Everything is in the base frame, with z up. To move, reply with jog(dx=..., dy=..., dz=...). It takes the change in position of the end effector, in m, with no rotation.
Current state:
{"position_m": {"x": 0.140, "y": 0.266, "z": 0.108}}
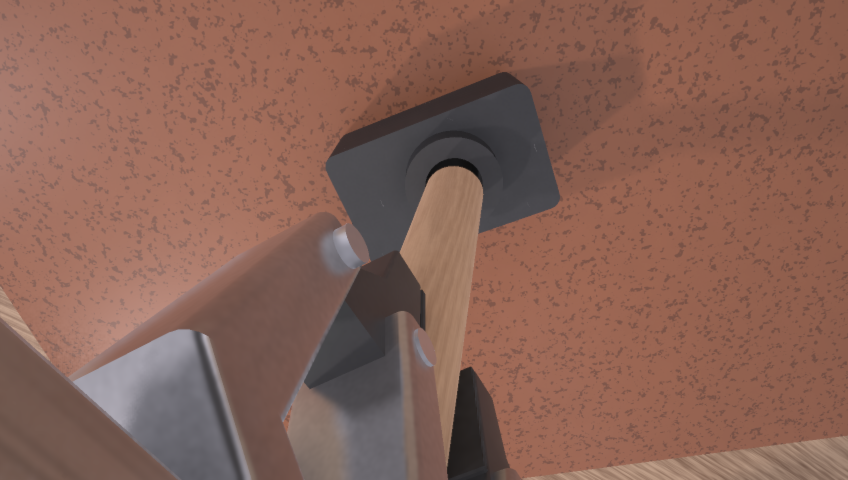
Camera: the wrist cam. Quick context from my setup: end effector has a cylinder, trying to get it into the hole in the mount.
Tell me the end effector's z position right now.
0.108
